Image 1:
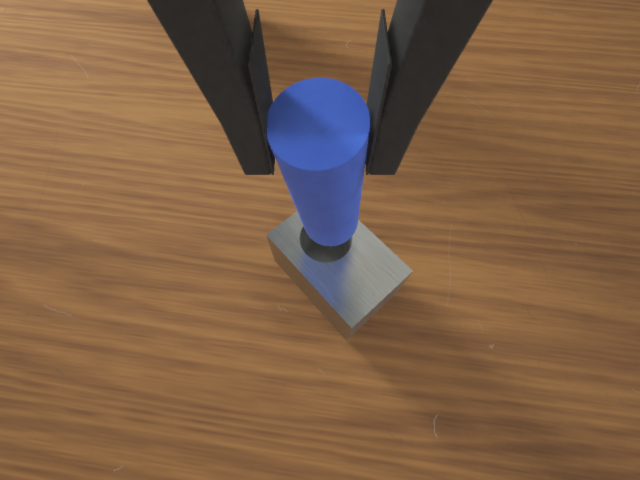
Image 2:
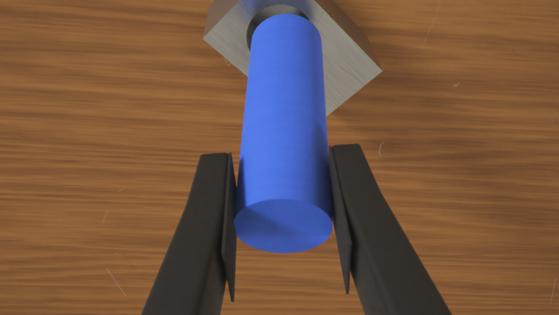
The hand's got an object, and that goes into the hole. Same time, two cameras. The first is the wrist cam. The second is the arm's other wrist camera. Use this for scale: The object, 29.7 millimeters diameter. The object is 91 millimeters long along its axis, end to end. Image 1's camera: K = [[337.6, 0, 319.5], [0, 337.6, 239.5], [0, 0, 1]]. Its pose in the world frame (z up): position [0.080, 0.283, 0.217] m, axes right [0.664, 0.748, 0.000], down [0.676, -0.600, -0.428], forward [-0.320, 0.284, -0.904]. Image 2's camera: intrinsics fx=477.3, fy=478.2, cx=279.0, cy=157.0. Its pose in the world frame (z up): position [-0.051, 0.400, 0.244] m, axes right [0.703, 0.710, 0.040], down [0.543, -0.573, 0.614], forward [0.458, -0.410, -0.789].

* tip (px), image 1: (330, 219)
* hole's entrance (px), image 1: (325, 237)
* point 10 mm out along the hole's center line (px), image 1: (326, 230)
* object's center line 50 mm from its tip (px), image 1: (325, 181)
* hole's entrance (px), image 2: (280, 37)
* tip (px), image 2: (286, 44)
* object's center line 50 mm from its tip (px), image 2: (284, 130)
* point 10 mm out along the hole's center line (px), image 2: (281, 47)
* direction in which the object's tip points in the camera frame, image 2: [0.02, -0.76, 0.65]
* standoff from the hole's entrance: 15.4 mm
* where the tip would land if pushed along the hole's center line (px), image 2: (284, 30)
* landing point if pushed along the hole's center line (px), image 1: (329, 232)

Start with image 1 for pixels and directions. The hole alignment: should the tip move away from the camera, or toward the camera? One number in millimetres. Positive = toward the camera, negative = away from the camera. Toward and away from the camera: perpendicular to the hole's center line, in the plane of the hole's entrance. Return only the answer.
3.7

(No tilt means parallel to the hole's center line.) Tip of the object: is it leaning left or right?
Right.

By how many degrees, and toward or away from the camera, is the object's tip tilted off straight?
11 degrees, away from the camera.

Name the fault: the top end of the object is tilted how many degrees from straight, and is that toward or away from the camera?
11 degrees toward the camera

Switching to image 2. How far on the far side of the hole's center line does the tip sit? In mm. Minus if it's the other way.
-3.4

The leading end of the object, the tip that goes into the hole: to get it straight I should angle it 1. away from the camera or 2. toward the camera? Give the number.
1

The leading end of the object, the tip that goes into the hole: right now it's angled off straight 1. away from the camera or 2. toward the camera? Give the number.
2
